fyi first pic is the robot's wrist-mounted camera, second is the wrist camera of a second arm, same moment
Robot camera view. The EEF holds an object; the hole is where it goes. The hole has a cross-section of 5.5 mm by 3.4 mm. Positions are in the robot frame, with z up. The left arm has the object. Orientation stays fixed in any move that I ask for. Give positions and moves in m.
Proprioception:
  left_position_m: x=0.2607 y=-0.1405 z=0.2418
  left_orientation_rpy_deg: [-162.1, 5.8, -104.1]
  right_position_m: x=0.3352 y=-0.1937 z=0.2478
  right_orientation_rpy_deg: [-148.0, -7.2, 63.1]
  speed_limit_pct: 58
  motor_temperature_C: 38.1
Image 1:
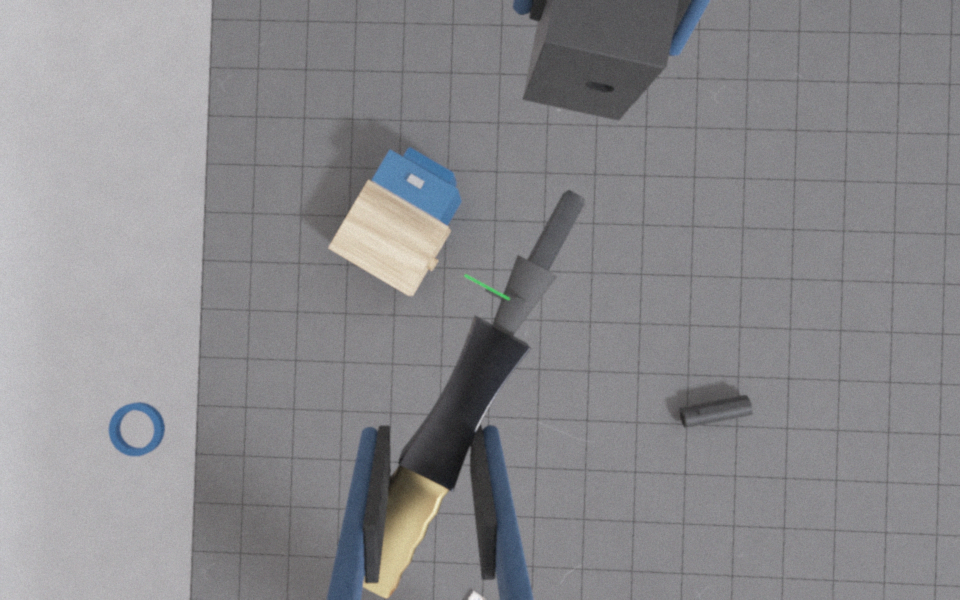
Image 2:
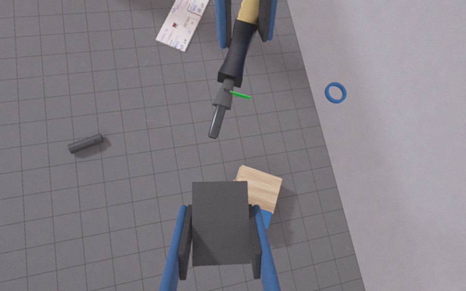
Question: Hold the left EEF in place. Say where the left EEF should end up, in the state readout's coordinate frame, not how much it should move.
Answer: x=0.2607 y=-0.1405 z=0.2418
